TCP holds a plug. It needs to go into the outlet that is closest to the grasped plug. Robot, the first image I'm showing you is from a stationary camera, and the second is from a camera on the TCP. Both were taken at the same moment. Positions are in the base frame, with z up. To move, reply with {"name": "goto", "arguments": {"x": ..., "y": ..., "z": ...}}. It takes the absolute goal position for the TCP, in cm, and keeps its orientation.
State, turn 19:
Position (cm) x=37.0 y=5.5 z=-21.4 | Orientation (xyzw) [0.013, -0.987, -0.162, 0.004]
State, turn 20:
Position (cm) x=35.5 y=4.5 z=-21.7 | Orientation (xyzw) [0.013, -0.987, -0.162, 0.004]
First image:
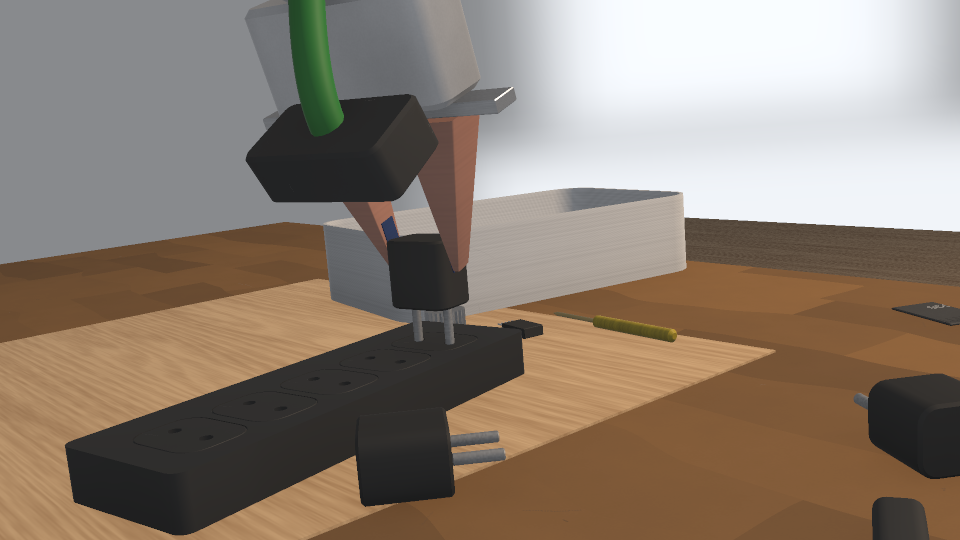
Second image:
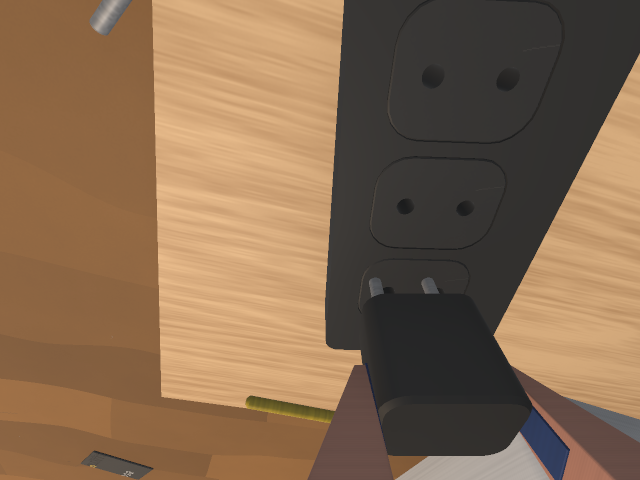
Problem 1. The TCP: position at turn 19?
x=37.0 y=5.5 z=-21.4
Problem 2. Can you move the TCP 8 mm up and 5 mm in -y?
{"name": "goto", "arguments": {"x": 35.5, "y": 4.0, "z": -20.9}}
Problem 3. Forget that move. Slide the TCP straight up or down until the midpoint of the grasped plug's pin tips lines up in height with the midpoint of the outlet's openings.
{"name": "goto", "arguments": {"x": 35.5, "y": 4.5, "z": -21.8}}
